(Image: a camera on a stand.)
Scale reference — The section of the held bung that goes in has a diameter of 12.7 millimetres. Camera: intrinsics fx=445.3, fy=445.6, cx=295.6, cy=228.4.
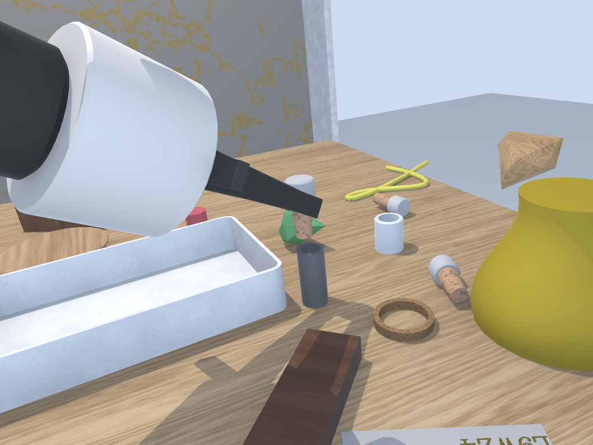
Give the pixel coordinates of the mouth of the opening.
(310, 248)
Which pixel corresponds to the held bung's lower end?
(304, 235)
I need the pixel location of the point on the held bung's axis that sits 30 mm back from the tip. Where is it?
(300, 190)
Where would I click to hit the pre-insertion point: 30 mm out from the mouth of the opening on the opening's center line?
(305, 203)
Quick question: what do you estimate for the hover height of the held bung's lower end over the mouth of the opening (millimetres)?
7 mm
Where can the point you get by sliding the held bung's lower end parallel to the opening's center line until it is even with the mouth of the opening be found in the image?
(305, 246)
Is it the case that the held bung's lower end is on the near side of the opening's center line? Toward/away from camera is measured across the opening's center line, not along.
No
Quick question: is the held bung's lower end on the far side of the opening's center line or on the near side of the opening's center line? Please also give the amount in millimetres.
Far side, 4 mm
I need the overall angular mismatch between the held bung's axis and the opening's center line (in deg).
1°
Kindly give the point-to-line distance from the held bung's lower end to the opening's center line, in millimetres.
5 mm
